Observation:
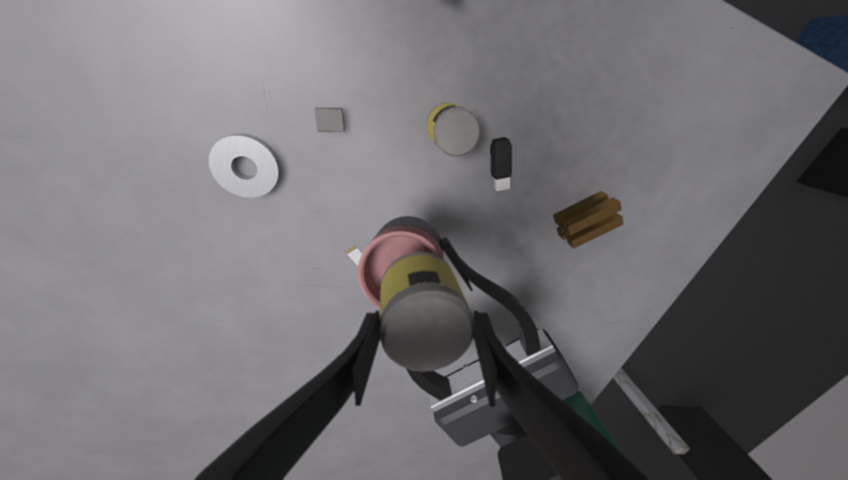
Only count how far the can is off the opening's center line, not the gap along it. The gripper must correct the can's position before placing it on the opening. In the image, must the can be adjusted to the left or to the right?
To the left
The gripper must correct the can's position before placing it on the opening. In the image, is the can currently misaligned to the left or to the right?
To the right
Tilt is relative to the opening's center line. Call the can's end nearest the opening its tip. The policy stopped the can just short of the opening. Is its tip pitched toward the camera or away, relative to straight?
Its tip is pitched toward the camera.
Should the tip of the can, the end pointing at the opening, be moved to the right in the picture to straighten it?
Yes
